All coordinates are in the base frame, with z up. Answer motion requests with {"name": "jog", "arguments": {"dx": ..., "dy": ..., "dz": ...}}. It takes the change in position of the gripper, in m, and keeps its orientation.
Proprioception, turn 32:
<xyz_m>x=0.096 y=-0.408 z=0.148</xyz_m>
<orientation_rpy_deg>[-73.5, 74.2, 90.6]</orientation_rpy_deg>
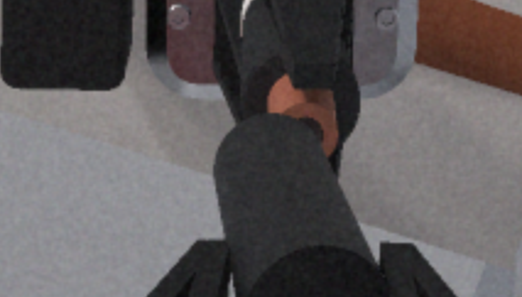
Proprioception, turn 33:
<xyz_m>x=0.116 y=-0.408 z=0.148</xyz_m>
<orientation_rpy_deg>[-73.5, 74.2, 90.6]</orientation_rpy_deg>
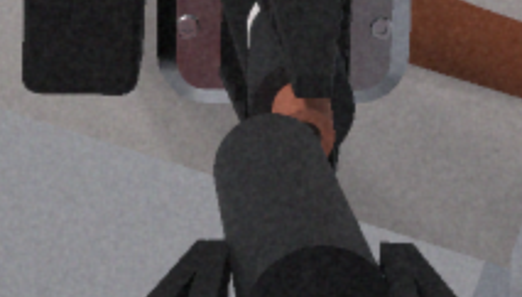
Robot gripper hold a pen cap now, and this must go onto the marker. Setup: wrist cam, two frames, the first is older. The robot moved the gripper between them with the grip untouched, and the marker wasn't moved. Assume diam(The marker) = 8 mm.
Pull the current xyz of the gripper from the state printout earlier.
x=0.116 y=-0.408 z=0.148
